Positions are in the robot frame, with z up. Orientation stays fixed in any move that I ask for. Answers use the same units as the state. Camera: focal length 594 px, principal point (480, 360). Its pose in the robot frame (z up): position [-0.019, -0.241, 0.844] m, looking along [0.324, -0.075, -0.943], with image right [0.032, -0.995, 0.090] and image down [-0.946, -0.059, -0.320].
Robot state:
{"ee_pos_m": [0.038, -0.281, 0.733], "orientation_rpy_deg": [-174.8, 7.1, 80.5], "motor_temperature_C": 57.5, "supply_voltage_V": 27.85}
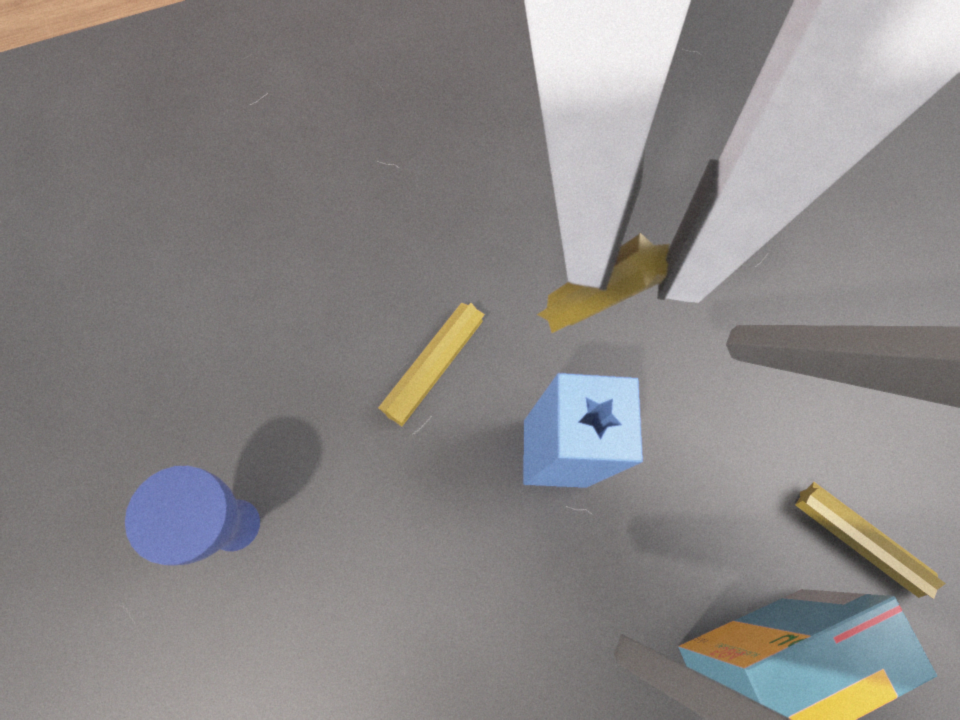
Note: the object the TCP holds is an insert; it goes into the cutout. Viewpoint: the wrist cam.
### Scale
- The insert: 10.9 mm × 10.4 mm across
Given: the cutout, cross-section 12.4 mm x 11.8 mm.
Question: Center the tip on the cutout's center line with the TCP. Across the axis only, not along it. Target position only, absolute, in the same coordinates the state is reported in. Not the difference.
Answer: [0.010, -0.293, 0.733]
